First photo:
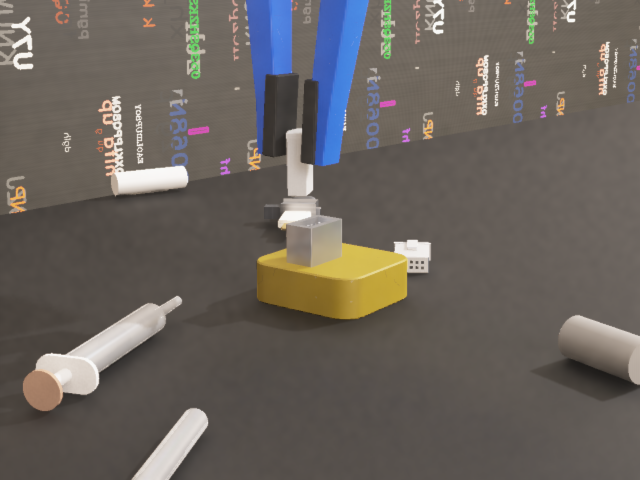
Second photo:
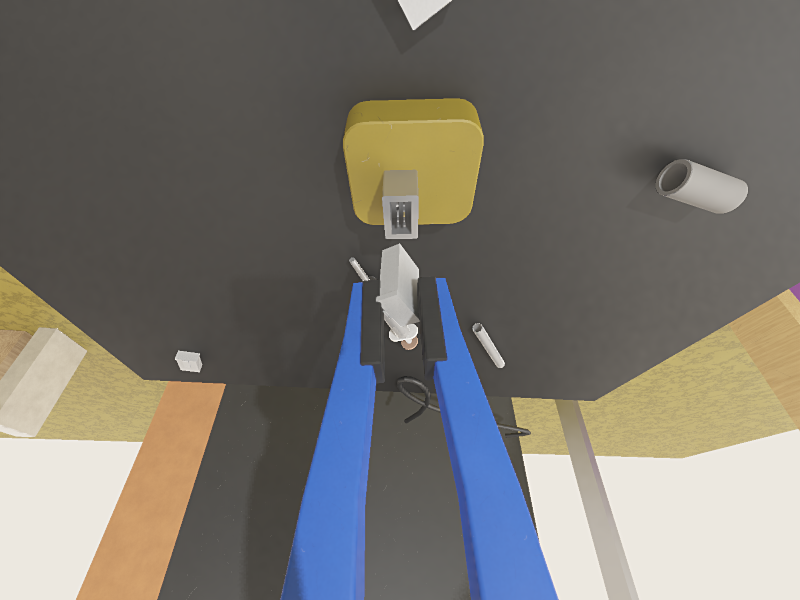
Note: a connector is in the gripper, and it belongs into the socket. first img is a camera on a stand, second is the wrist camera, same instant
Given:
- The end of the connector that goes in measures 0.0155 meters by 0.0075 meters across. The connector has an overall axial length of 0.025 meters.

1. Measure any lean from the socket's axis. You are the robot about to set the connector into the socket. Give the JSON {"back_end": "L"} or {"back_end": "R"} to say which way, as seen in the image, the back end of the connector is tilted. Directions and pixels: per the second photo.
{"back_end": "L"}

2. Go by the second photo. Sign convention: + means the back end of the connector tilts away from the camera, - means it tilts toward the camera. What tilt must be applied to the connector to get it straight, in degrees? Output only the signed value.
+2

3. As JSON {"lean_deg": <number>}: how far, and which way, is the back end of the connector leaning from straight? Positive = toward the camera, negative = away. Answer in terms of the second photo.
{"lean_deg": 2}

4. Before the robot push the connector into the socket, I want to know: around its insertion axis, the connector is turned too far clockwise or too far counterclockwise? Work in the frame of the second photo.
Too far counterclockwise

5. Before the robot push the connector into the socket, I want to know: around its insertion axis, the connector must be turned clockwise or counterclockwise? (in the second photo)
Clockwise

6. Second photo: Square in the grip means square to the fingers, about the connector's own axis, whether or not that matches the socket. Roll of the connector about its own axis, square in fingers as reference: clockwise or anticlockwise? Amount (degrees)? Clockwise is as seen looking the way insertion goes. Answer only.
anticlockwise, 27°

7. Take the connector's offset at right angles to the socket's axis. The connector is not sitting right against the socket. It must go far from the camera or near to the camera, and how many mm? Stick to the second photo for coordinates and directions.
Near to the camera, by 8.8 mm.
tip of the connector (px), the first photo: [300, 193]
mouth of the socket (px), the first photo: [314, 221]
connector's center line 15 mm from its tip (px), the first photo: [300, 156]
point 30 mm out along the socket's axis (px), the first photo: [313, 149]
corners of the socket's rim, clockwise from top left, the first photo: [294, 223], [318, 216], [333, 219], [310, 226]
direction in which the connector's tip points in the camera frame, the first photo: [0.00, 0.98, 0.20]
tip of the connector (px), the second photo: [401, 259]
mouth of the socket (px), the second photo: [401, 218]
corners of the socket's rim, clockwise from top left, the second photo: [389, 202], [411, 201], [411, 233], [391, 234]
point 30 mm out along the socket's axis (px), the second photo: [400, 278]
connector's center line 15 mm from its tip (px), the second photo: [399, 289]
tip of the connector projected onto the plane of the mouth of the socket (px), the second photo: [401, 235]
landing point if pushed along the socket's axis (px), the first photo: [300, 225]
